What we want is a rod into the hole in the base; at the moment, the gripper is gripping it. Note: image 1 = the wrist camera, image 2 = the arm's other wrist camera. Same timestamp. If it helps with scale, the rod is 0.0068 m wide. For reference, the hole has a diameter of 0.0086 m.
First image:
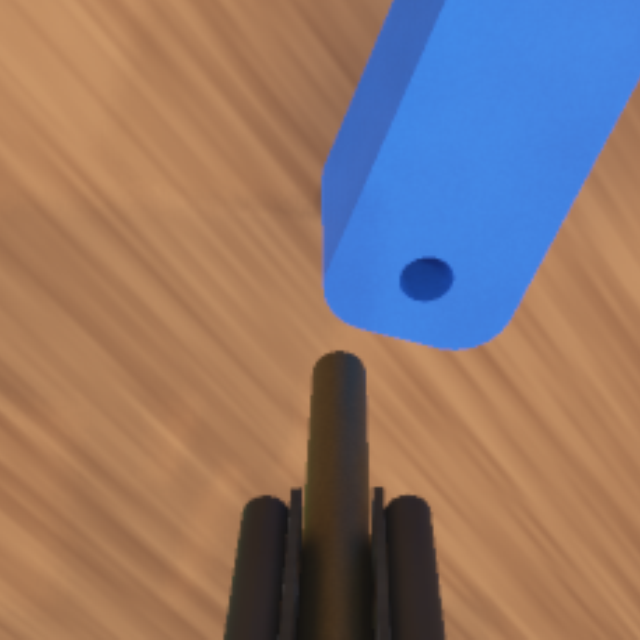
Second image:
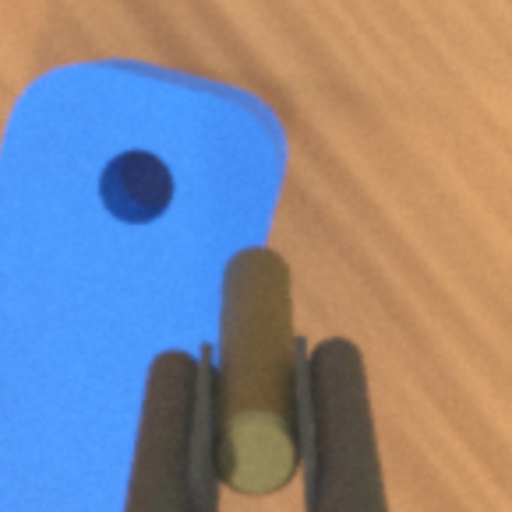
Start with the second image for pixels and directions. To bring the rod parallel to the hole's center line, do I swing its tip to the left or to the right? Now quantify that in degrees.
right, 3 degrees
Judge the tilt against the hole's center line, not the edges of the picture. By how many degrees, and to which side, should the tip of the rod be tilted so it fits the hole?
3° to the right
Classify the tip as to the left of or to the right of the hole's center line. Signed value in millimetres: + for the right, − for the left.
15
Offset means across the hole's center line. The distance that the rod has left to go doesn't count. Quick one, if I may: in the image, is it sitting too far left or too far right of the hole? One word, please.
right
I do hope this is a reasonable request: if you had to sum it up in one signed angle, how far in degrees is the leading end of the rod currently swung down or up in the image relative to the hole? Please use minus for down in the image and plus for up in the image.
+10°
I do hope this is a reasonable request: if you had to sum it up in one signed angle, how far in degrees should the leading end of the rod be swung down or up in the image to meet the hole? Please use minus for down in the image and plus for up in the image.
-10°
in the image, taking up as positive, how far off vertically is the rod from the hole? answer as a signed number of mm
-6 mm
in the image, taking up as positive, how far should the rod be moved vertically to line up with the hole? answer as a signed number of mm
+6 mm
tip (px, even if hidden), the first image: (339, 371)
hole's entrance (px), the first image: (426, 279)
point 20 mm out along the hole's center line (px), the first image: (444, 379)
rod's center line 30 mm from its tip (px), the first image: (335, 577)
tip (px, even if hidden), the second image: (256, 277)
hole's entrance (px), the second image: (136, 187)
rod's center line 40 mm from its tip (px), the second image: (256, 444)
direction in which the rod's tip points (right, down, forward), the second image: [0.00, -0.18, 0.98]
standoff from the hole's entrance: 25 mm
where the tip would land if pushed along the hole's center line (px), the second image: (269, 243)
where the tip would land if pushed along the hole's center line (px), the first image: (334, 242)
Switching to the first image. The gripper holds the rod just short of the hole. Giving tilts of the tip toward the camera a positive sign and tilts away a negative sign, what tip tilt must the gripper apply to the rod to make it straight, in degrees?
+10°
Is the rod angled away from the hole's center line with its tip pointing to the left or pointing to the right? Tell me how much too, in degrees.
right, 1 degree
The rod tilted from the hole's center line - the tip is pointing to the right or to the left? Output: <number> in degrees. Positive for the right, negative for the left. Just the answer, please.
1
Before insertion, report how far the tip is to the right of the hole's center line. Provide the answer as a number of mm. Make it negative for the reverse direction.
-14
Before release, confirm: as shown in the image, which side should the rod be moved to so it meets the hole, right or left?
Right
